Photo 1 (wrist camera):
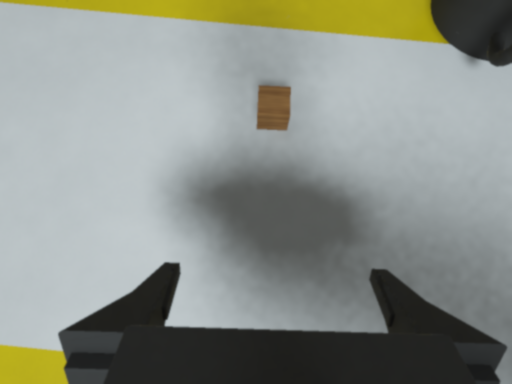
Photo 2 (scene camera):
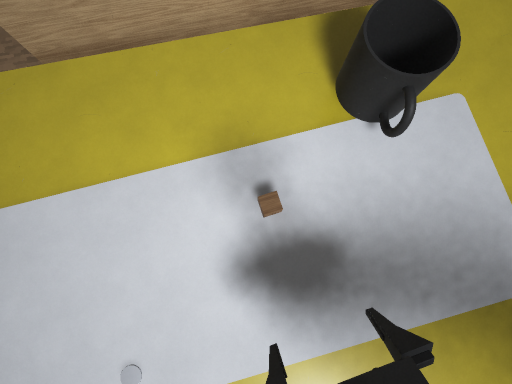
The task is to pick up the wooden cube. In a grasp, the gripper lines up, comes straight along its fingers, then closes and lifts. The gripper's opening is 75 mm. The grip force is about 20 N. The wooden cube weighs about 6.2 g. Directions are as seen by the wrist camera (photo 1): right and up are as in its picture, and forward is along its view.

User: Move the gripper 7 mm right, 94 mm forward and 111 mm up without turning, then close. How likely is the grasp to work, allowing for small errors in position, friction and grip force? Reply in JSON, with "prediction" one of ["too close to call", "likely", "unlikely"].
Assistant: {"prediction": "unlikely"}

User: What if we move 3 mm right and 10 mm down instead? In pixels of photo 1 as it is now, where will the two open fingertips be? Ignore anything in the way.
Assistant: (188, 294) and (378, 300)

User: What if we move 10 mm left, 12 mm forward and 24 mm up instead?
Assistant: (162, 204) and (337, 210)

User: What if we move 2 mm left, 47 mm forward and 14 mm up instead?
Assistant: (194, 222) and (337, 227)

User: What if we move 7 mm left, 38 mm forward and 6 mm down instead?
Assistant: (182, 263) and (332, 268)
